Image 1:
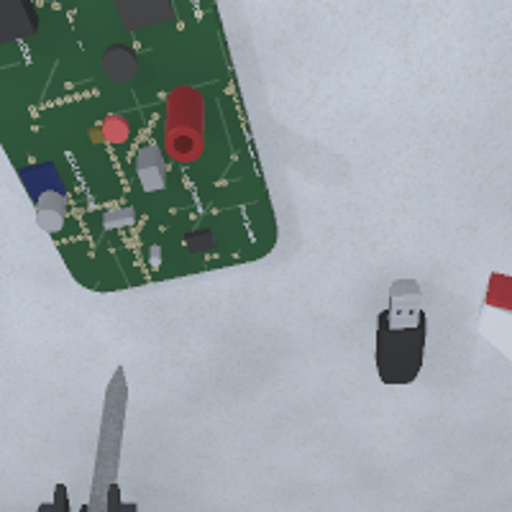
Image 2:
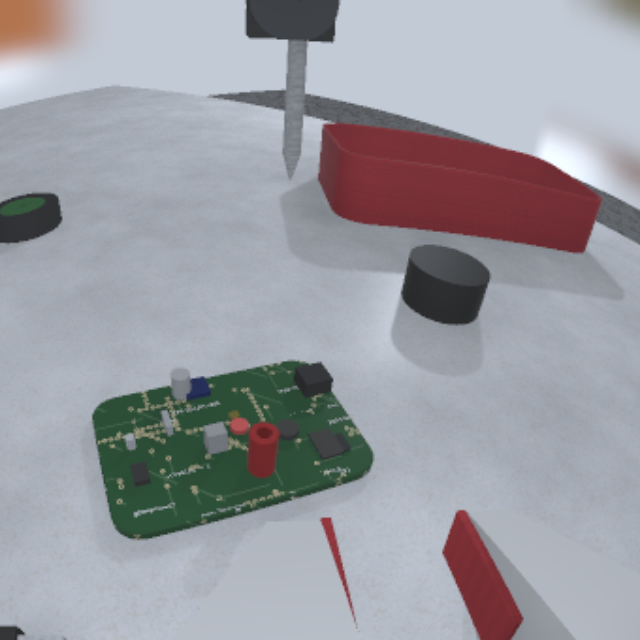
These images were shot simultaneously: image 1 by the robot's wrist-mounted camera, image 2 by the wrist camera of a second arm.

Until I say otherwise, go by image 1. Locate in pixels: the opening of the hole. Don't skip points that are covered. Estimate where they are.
x=184, y=145
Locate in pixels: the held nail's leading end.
x=120, y=365
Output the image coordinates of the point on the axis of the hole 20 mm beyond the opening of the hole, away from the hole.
x=182, y=204
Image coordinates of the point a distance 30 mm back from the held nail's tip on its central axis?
x=101, y=503
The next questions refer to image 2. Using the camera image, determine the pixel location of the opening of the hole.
x=264, y=432
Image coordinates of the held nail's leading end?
x=290, y=179
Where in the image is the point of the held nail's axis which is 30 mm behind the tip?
x=297, y=43
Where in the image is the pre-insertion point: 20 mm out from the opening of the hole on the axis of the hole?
x=268, y=378
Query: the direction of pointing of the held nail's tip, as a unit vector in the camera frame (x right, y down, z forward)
[-0.01, 0.76, 0.65]
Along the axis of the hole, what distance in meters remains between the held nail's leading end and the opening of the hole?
0.0689 m
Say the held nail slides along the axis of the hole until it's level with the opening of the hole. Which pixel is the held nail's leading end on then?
x=271, y=408
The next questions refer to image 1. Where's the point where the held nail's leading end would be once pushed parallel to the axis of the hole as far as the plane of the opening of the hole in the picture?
x=139, y=131
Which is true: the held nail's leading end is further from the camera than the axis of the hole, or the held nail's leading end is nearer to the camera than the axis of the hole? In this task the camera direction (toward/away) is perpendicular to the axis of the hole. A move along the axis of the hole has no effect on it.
Nearer
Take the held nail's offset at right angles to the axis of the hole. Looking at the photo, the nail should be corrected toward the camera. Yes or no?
No
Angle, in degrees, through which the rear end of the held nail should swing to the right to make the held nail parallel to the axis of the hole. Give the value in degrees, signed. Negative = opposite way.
2
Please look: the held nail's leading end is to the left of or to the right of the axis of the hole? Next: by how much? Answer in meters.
Left, 0.0099 m
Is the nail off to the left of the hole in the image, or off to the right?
It's off to the left.
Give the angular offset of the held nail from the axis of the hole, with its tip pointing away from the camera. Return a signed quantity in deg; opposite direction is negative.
0
